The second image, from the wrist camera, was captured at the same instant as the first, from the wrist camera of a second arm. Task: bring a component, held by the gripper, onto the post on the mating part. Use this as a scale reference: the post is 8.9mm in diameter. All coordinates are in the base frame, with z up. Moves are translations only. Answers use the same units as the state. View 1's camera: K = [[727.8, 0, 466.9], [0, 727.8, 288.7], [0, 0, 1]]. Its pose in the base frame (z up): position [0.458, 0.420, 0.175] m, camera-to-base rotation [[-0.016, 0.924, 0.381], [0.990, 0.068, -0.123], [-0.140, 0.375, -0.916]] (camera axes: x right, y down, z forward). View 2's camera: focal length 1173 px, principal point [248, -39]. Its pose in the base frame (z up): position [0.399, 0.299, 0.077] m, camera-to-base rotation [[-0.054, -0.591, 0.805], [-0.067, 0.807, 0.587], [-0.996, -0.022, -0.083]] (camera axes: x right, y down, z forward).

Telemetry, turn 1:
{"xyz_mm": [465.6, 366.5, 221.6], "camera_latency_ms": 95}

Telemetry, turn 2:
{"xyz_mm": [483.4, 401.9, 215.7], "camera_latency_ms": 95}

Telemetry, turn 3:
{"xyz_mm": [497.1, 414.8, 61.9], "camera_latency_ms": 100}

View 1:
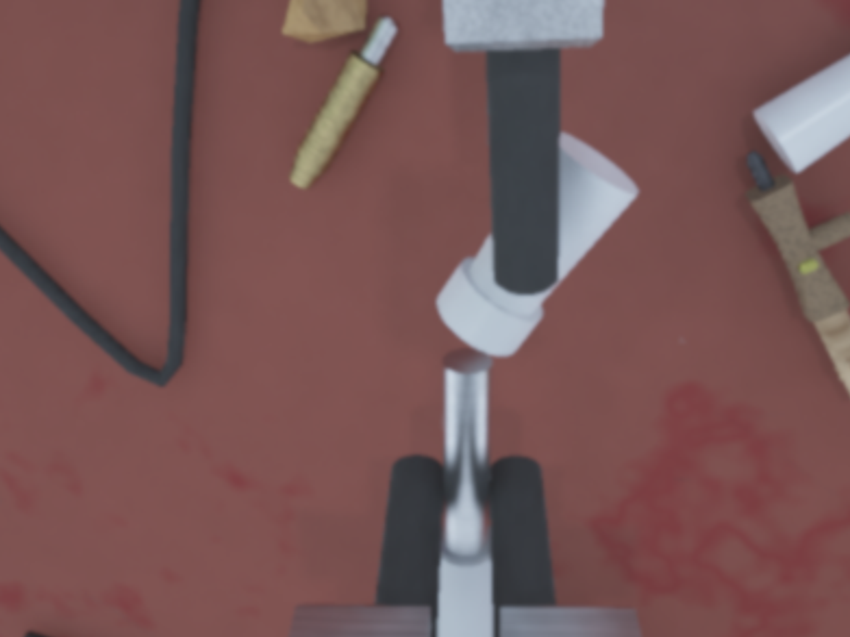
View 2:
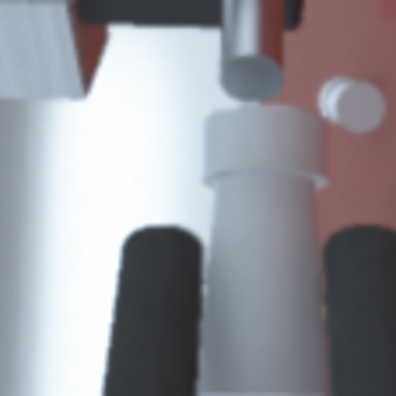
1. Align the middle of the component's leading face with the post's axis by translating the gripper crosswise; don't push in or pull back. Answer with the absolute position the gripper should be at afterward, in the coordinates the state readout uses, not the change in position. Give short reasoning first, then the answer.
Now at [497.1, 414.8, 61.9]
Move by [0.1, -1.3, 1.9]
x: 497.1 + 0.1 = 497.2
y: 414.8 - 1.3 = 413.5
z: 61.9 + 1.9 = 63.8
=> [497.2, 413.5, 63.8]

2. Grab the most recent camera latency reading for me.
100 ms
